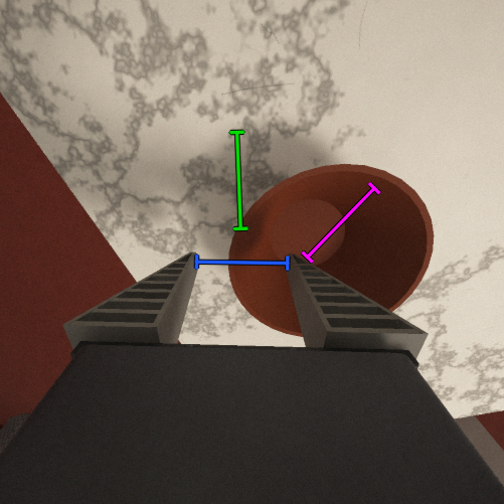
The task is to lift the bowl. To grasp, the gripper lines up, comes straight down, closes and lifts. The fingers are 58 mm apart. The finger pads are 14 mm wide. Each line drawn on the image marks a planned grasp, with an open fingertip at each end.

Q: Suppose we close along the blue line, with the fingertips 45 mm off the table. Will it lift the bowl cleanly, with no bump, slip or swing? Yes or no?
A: No
